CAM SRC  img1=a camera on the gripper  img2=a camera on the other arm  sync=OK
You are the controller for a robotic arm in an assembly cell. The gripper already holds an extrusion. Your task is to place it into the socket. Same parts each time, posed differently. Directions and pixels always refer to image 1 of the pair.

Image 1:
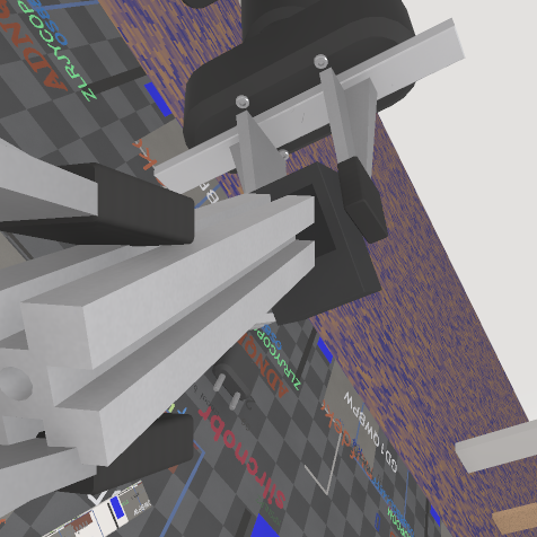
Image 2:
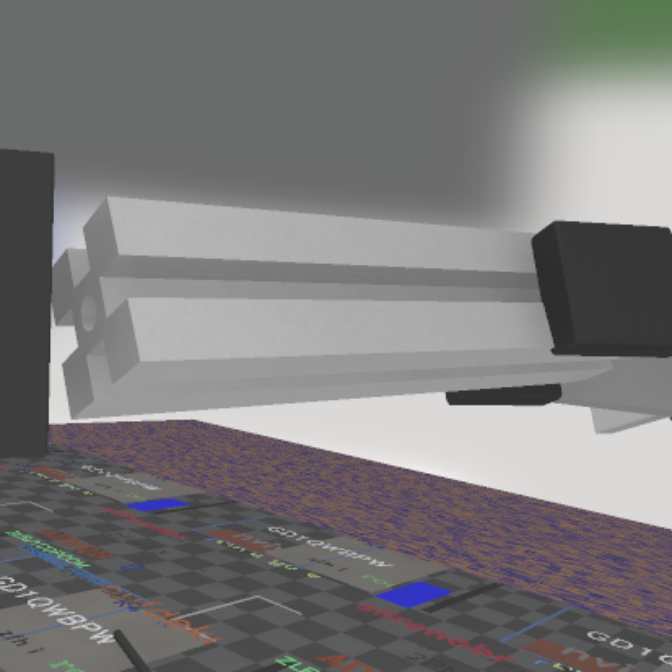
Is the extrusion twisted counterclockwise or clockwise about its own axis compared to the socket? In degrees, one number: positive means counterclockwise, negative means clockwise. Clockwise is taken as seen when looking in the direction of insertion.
-25
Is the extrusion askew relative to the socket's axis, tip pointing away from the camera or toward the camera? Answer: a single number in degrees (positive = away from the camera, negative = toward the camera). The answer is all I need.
9
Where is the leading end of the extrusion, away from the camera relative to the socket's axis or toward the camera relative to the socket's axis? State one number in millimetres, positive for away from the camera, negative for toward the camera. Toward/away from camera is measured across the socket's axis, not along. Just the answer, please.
1.5
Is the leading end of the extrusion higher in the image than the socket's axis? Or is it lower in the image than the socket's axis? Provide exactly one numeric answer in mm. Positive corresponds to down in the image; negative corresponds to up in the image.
0.8
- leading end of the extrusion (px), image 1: (280, 230)
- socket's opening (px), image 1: (293, 229)
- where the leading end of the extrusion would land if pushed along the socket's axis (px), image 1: (288, 231)
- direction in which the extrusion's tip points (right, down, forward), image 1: [0.13, -0.33, 0.93]

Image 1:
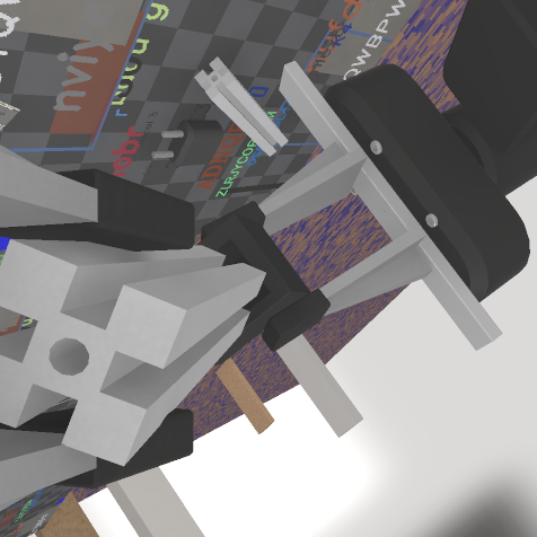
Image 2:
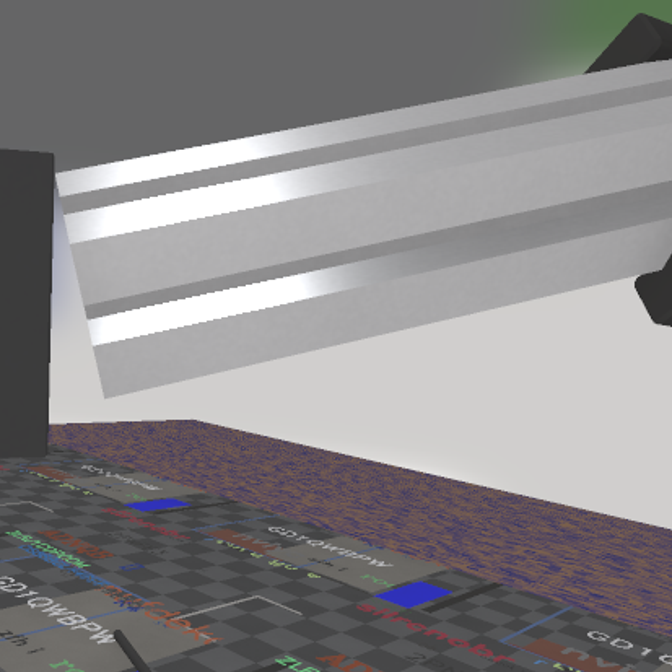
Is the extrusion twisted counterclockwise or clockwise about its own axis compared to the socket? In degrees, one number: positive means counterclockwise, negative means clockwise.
29
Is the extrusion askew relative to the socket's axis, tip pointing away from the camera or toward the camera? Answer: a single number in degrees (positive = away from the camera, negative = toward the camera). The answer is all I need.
16
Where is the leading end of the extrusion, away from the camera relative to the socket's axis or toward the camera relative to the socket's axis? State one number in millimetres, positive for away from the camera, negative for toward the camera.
-1.2
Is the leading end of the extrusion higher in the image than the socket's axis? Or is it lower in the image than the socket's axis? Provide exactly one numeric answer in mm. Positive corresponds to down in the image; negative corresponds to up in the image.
1.4
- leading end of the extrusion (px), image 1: (221, 290)
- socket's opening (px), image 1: (225, 286)
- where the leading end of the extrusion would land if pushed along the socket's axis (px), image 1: (228, 290)
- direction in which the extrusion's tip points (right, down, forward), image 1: [-0.11, -0.14, 0.98]
